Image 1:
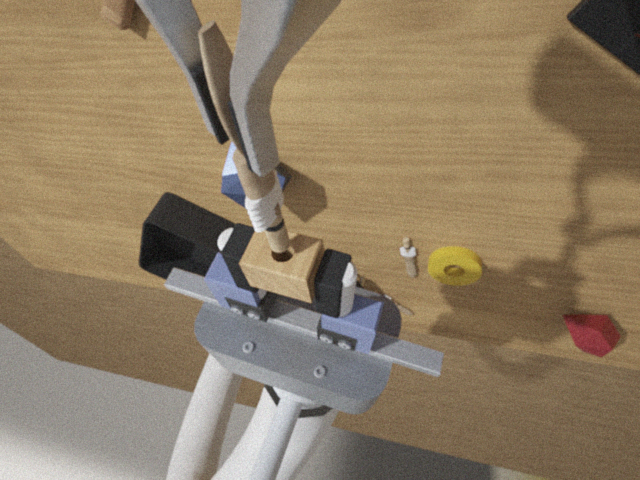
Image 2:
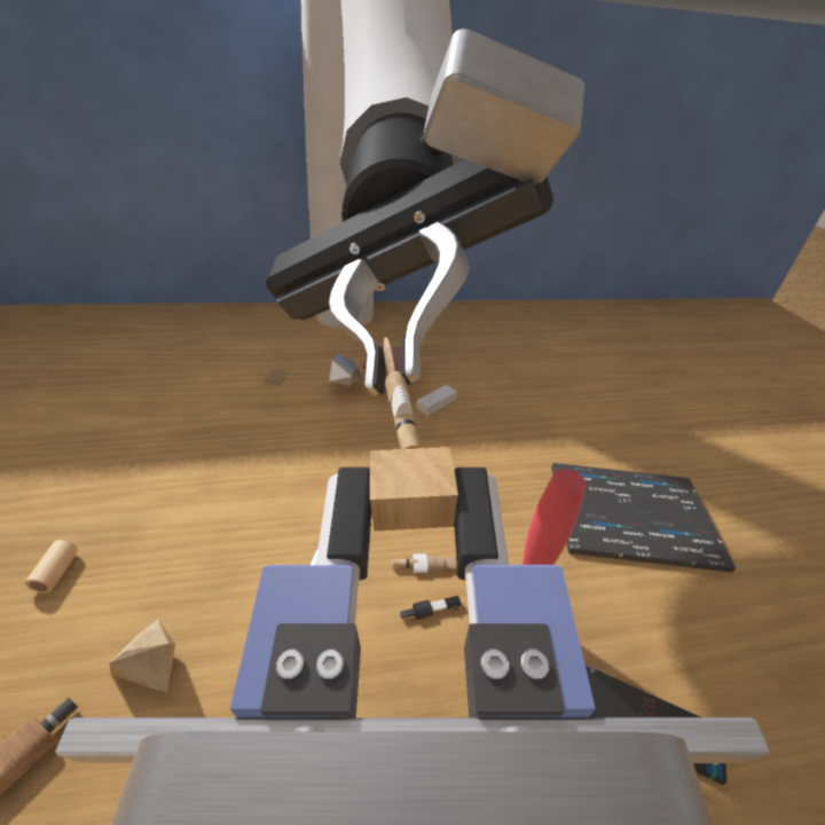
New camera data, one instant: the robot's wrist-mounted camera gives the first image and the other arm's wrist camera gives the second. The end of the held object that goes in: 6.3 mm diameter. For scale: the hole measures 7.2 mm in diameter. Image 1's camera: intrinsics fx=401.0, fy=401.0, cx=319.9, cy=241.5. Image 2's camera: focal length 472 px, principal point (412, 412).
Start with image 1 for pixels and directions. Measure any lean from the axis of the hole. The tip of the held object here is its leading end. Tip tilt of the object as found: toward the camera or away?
As found, the tip is tilted 9° toward the camera.
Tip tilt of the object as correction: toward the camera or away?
As correction, the tip should be tilted 9° away from the camera.
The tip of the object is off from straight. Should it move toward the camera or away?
away
